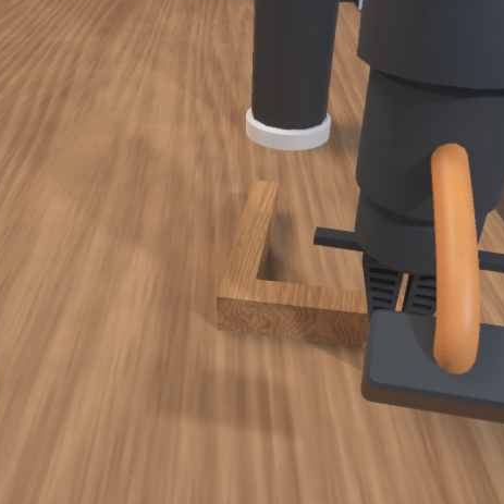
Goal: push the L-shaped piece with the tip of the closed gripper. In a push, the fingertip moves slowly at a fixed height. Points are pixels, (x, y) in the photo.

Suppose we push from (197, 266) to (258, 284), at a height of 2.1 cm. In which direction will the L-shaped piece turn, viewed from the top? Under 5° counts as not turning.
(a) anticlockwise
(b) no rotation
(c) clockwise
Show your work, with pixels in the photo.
In the photo, it goes mostly right.
The center of mass is at (285, 274). Projected to the push's height, it's at (286, 265).
The push's line passes below the center of mass.
Pushing right, below the center of mass, turns it counterclockwise.
Answer: a
